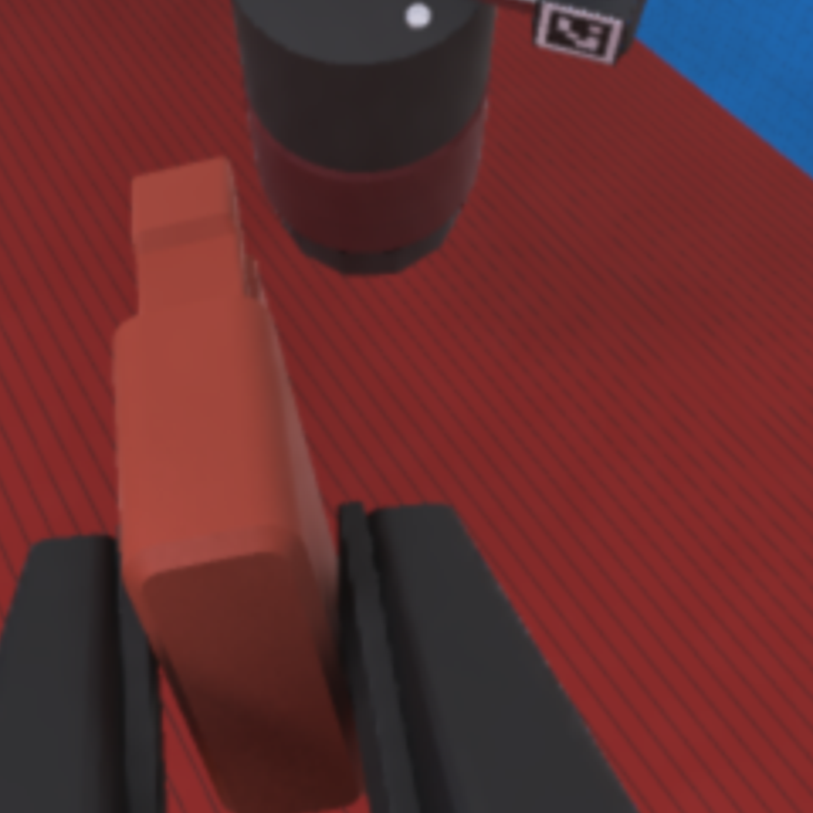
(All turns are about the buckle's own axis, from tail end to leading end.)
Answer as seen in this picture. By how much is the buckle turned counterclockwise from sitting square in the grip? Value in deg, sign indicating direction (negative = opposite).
9
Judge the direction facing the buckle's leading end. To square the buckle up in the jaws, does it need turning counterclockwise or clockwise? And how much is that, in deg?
counterclockwise, 9 deg
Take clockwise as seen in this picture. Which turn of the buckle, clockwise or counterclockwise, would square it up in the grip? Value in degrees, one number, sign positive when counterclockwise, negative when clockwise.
-9
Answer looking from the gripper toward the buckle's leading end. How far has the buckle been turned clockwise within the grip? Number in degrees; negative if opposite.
-9
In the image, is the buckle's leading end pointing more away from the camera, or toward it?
away
